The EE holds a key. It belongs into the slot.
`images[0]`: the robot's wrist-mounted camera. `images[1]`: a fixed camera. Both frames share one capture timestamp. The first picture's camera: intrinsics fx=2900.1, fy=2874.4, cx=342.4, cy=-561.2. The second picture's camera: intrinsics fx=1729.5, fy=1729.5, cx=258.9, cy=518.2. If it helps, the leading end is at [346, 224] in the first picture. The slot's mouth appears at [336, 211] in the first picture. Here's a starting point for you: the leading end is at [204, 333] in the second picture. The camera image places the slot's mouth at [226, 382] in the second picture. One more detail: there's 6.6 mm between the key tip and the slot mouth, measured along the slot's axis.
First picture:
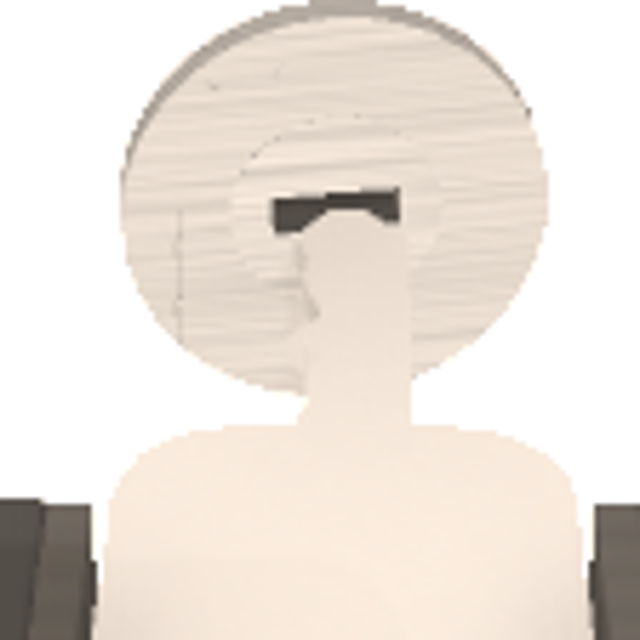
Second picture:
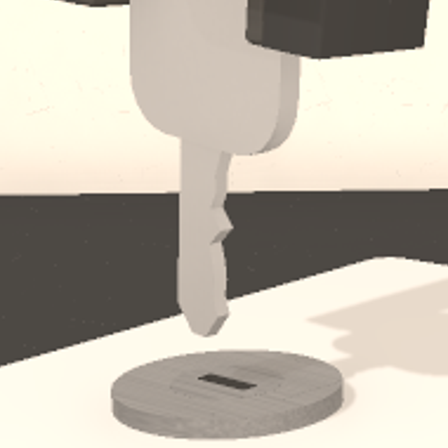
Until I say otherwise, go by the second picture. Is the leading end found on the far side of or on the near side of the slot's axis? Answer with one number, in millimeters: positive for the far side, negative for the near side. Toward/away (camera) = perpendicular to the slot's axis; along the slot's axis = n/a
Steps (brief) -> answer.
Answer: The second picture: leading end at [204, 333], slot at [226, 382]
The first picture: leading end at [346, 224], slot at [336, 211]
Let g be the gap along the axis, d the offset away from the second picture's camera, and s the offset to the right in the second picture
s ≈ -2.3 mm
In the second picture it looks 5.7 mm out along the axis: 0.96 g + 0.29 d = 5.7
In the first picture it looks 0.4 mm across the axis (right is positive): 0.63 d - 0.78 s = 0.4
Solving: g = 6.6 mm, d = -2.2 mm
Answer: -2.2
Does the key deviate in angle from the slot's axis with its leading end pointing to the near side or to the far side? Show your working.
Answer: Leading end at [204, 333]
30 mm back along its center line: [211, 66]
If it were straight, that would be at [189, 63]
The difference has a component of 2.7 px to the near side
At about 1.13 px/mm, that's 2.7 / 1.13 = 2.4 mm
Its rear end leans asin(2.4 / 30) = 5° that way, so its leading end points to the far side
Answer: Far side
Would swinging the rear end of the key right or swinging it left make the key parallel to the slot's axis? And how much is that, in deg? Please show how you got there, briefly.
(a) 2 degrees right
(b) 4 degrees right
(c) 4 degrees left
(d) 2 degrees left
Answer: Leading end at [204, 333]
30 mm back along its center line: [211, 66]
If it were straight, that would be at [189, 63]
The difference has a component of 21.6 px right
At about 9.34 px/mm, that's 21.6 / 9.34 = 2.3 mm
Its rear end leans asin(2.3 / 30) = 4° that way, so its leading end points left
Answer: c
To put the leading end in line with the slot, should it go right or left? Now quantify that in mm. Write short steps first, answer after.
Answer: Leading end at [204, 333], slot at [226, 382]
Gap along the axis ≈ 6.6 mm
Pushed straight in, it lands at [207, 388]
Its miss has a component of 19.5 px left
Scale that way ≈ 8.63 px/mm
Offset = 19.5 / 8.63 = 2.3 mm
Answer: Right, 2.3 mm
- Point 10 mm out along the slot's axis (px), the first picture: [353, 300]
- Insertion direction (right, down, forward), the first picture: [-0.10, -0.28, 0.96]
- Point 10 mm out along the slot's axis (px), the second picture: [222, 298]
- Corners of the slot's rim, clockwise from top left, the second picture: [194, 378], [210, 373], [259, 385], [243, 391]
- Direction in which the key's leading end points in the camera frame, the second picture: [-0.04, 0.90, 0.44]
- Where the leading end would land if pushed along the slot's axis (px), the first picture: [335, 167]
